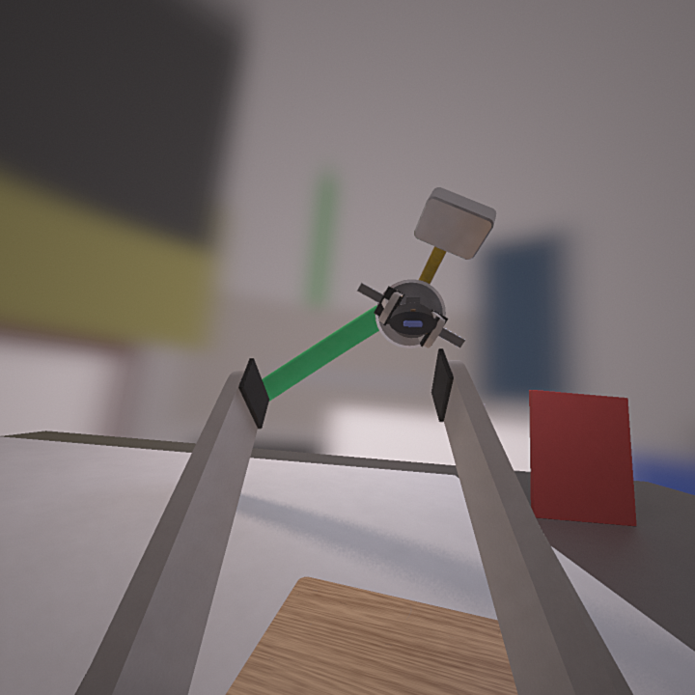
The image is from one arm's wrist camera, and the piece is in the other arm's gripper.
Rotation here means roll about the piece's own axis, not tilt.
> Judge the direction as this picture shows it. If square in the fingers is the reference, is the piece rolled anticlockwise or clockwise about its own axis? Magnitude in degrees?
Anticlockwise, 27.3°

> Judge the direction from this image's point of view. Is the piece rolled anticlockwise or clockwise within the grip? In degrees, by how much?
Anticlockwise, 27.3°

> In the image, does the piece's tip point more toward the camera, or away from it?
Toward

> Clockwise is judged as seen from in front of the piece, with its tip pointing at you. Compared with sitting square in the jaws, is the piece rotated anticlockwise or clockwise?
Anticlockwise

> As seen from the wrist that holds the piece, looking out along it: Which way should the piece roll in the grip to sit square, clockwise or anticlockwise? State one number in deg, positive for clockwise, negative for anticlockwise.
-27.3
